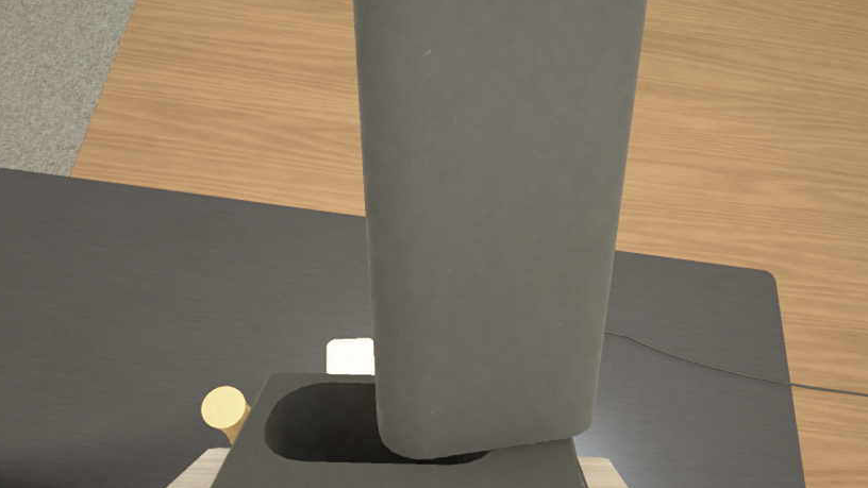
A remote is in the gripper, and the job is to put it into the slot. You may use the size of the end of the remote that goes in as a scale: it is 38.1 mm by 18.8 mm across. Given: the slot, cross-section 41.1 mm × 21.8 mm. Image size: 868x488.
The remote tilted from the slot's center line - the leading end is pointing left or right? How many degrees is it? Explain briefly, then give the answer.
Leading end at [485, 417]
50 mm back along its center line: [496, 137]
If it were straight, that would be at [500, 137]
The difference has a component of 4.2 px left
At about 6.95 px/mm, that's 4.2 / 6.95 = 0.6 mm
Its rear end leans asin(0.6 / 50) = 1° that way, so its leading end points right
Answer: 1° right
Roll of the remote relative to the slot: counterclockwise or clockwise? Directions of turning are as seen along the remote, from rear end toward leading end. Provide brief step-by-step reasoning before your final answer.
Across its leading end, its midline runs from [384, 431] to [580, 404]
Matched to the slot, that would run from [384, 415] to [587, 418]
So it's rolled about 13° counterclockwise
Answer: Counterclockwise
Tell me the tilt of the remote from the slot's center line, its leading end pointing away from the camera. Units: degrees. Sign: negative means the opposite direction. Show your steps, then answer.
Leading end at [485, 417]
50 mm back along its center line: [496, 137]
If it were straight, that would be at [500, 137]
The difference has a component of 0.0 px away from the camera
At about 1.67 px/mm, that's 0.0 / 1.67 = 0.0 mm
Its rear end leans asin(0.0 / 50) = 0° that way
Answer: 0
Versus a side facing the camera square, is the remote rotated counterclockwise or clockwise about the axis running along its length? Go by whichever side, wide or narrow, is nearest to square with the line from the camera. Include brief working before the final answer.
Across its leading end, its midline runs from [384, 431] to [580, 404]
Square to the camera, that would run from [385, 412] to [587, 422]
So it's rolled about 16° counterclockwise
Answer: Counterclockwise
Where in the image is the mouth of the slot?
[384, 419]
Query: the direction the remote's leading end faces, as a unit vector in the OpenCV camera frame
[-0.01, 0.90, 0.43]
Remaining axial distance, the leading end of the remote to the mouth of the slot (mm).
0.4 mm
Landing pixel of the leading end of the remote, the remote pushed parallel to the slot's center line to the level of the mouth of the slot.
[485, 419]
